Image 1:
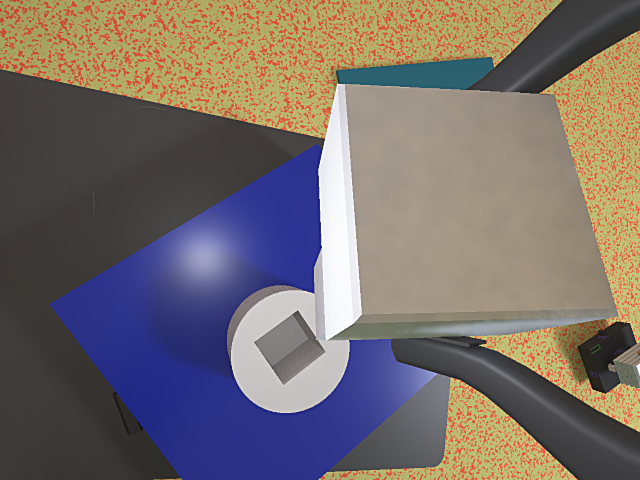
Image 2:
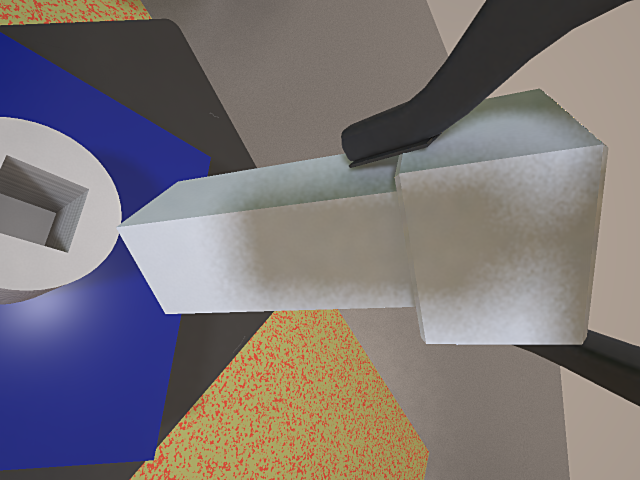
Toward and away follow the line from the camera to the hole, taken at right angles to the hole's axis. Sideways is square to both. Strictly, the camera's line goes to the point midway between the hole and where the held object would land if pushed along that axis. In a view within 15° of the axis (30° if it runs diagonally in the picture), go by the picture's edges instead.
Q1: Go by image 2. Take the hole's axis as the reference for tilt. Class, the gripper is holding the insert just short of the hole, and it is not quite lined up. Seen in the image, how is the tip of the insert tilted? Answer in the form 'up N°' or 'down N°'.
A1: up 16°
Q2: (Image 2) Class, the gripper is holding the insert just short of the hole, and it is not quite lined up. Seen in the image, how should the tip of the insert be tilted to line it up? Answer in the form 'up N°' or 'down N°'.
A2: down 16°
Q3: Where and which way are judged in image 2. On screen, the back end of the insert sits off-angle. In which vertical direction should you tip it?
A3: Up
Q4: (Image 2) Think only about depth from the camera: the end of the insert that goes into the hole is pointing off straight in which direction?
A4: Toward the camera
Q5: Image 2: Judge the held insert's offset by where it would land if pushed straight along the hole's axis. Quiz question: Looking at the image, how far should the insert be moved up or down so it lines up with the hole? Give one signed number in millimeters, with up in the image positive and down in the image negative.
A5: +31.9 mm
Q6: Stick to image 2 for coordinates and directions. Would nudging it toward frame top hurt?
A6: No
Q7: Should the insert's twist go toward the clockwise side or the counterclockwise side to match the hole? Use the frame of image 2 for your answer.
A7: counterclockwise
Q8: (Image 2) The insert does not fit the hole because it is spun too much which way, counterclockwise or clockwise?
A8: clockwise
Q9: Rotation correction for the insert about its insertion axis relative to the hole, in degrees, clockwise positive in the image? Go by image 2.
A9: -35
